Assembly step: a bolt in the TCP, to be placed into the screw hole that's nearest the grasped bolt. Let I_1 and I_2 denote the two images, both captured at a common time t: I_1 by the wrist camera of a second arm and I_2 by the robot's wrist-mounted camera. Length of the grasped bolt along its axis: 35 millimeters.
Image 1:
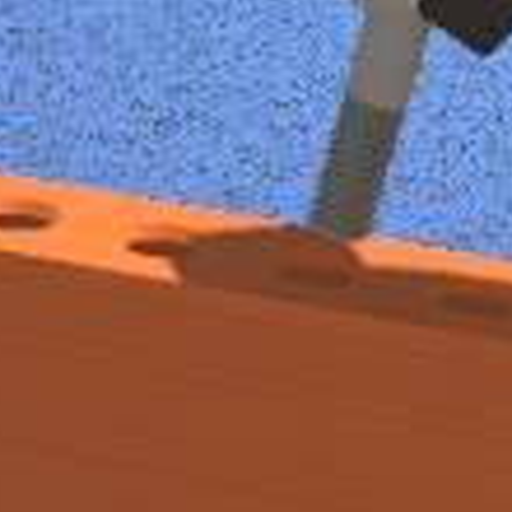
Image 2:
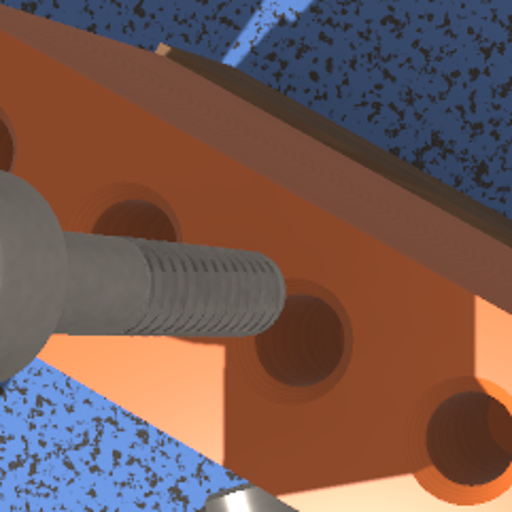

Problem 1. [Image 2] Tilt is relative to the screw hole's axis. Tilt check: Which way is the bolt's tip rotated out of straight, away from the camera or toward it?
The tip is rotated 8° toward the camera.
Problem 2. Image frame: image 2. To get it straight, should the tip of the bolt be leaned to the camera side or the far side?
Lean it 8° to the far side.
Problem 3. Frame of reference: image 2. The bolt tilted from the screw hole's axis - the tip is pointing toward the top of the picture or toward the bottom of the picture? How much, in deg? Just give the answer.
Down, 3°
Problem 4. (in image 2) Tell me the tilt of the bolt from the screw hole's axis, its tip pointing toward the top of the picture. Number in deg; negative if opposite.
-3
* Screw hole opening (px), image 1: (316, 267)
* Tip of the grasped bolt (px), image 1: (338, 228)
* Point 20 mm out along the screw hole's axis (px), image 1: (334, 114)
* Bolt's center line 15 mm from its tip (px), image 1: (371, 113)
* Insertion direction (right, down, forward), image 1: [-0.05, 0.93, 0.37]
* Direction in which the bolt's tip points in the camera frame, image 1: [-0.19, 0.90, 0.39]
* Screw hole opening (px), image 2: (291, 341)
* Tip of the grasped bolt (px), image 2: (250, 293)
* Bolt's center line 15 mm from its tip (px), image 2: (128, 286)
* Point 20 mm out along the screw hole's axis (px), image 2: (172, 353)
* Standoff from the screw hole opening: 7 mm
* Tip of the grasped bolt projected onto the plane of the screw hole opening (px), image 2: (287, 293)
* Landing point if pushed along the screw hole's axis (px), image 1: (331, 282)
